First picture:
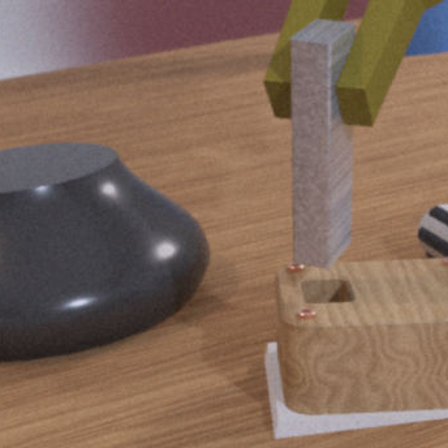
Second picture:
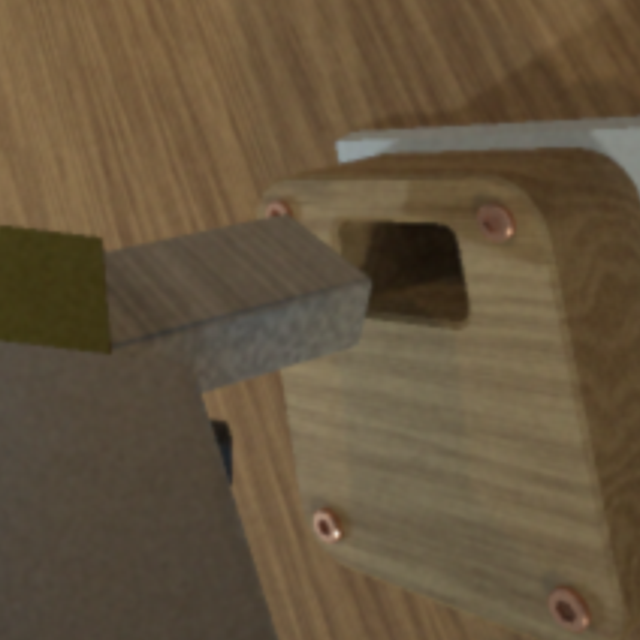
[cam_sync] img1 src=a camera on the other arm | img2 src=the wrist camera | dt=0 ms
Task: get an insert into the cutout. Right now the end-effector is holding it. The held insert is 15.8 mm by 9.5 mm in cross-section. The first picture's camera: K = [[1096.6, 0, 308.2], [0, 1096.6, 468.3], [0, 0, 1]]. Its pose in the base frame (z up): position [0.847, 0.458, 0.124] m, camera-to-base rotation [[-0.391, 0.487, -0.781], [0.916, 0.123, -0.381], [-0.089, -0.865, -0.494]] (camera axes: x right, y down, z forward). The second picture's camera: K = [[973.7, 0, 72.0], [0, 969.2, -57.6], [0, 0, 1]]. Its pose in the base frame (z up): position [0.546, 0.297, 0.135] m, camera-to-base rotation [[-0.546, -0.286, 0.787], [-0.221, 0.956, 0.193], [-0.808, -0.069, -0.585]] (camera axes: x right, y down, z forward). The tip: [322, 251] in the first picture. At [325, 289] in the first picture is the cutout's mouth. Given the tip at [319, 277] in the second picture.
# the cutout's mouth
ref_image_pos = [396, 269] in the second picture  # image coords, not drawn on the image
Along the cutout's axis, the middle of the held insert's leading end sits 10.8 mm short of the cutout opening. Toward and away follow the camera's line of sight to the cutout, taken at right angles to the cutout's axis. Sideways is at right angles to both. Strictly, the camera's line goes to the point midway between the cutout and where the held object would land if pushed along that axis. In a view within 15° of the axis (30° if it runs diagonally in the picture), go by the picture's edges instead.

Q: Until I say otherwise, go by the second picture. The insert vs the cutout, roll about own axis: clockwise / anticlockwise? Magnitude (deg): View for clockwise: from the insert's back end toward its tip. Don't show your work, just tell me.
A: Clockwise, 27 deg

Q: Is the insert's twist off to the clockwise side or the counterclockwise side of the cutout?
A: clockwise

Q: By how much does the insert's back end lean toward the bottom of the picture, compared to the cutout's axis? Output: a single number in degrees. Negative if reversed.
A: -3

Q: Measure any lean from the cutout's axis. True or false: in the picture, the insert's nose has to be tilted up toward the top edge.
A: True

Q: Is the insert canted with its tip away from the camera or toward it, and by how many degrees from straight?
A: Tip toward the camera, 8°

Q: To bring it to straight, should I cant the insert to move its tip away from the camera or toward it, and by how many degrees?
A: Tip away from the camera, 8°

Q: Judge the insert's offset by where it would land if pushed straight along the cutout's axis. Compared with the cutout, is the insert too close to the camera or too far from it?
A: Too far

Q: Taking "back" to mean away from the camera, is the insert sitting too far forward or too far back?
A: too far back

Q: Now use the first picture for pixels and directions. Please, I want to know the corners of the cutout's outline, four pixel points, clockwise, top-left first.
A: [299, 277], [344, 276], [353, 300], [305, 302]

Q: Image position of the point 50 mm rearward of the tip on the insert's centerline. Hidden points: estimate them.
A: [323, 39]

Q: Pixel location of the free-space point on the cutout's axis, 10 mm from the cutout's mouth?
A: [325, 250]

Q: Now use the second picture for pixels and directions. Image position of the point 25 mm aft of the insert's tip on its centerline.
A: [147, 320]

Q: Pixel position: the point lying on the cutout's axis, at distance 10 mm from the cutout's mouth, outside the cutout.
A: [346, 287]

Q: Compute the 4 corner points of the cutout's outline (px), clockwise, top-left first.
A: [332, 220], [451, 224], [469, 325], [346, 310]

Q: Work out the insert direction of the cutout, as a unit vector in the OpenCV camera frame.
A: [0.80, -0.01, 0.60]

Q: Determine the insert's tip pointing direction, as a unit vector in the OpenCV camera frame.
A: [0.88, -0.03, 0.47]

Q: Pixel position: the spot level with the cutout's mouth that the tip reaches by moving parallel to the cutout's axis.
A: [372, 259]

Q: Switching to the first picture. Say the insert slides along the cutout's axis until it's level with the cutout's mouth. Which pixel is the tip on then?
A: [322, 293]

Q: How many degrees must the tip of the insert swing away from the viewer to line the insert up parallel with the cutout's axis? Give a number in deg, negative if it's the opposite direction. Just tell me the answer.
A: -9
